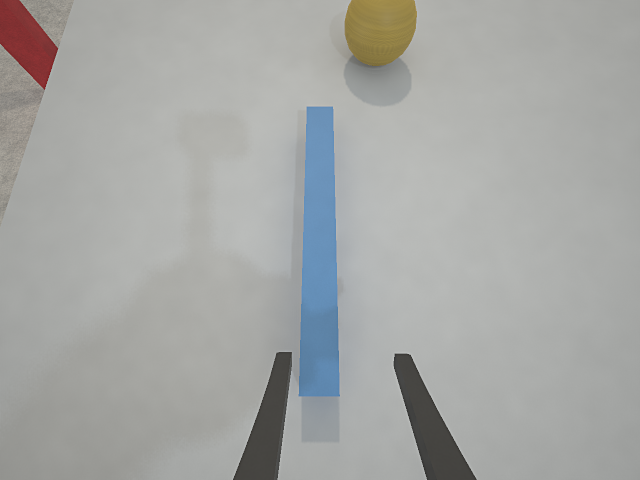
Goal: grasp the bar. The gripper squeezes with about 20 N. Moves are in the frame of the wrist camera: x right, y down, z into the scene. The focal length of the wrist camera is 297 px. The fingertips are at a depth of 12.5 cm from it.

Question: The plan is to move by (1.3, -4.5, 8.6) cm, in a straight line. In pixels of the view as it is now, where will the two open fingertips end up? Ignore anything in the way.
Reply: (321, 246) and (381, 247)

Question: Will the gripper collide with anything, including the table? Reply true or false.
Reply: true
